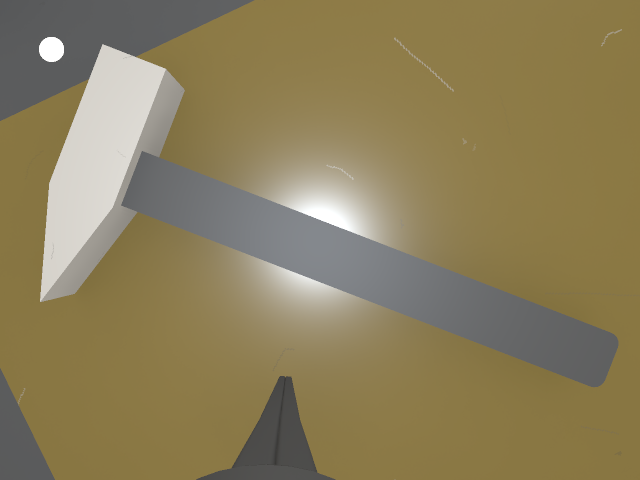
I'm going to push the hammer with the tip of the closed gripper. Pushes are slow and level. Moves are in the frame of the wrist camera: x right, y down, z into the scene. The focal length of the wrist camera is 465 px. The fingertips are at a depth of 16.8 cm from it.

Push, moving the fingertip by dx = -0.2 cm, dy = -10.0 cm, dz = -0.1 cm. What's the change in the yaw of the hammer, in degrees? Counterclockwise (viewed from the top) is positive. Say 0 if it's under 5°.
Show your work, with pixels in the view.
The push goes from (285, 389) to (280, 113).
In the view, it goes mostly up.
The center of mass is at (142, 174).
The push's line passes right of the center of mass.
Pushing up, right of the center of mass, turns it counterclockwise.
Answer: 49
